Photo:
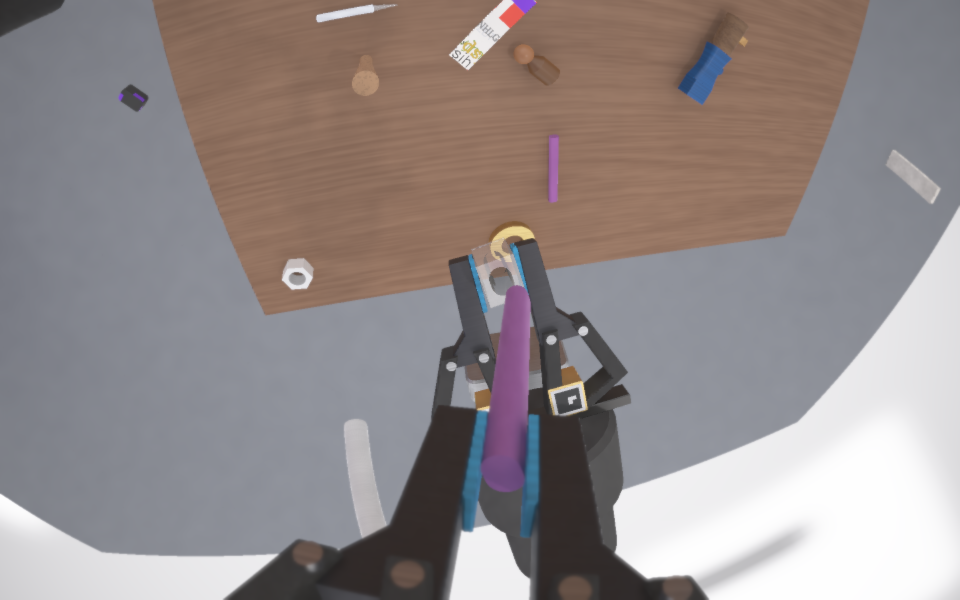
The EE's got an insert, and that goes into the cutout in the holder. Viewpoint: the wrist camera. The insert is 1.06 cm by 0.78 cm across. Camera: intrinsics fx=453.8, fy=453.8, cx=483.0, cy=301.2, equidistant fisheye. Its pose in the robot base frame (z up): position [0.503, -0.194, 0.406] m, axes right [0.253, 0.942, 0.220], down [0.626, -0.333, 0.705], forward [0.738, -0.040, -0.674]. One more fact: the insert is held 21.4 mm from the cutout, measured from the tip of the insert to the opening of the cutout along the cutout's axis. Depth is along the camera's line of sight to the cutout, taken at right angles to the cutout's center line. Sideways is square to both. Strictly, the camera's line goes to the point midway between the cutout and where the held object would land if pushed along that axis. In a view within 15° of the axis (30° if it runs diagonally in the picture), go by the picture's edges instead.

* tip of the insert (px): [518, 299]
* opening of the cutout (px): [501, 281]
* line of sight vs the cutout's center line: 20 deg
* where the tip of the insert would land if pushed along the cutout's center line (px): [509, 279]
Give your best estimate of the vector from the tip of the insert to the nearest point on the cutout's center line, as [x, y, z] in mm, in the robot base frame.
[-0.3, -3.1, -0.2]
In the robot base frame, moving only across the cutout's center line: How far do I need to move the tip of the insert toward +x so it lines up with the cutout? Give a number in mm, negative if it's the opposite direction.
-0.3
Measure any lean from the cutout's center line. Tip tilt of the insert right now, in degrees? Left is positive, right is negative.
-11°
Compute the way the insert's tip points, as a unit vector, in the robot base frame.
[0.43, 0.20, -0.88]
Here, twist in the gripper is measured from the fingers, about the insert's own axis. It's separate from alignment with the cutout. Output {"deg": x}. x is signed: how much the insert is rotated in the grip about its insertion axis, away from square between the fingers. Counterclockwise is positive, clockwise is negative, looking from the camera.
{"deg": 22}
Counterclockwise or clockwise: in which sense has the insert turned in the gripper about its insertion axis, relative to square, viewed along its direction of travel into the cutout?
Counterclockwise
